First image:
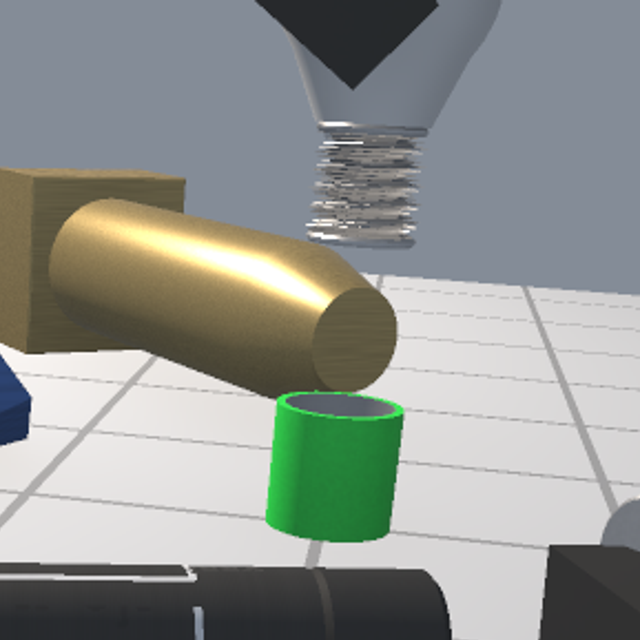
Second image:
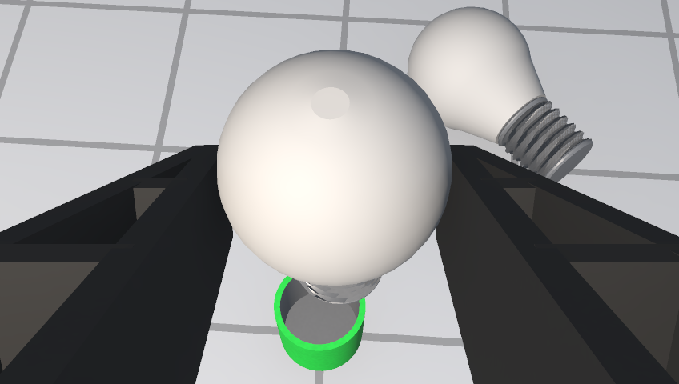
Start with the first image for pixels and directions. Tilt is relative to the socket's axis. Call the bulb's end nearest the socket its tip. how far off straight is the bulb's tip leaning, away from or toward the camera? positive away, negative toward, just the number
-2°
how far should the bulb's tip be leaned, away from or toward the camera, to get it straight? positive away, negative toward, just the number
+2°
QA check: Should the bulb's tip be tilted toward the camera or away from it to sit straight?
The tip should be tilted 2° away from the camera.
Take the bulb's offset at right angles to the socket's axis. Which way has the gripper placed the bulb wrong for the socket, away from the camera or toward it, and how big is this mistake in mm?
Toward the camera, 4.3 mm.
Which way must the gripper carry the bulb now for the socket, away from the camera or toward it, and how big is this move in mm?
Away from the camera, 4.3 mm.
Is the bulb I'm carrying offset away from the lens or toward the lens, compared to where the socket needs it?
It's offset toward the lens.
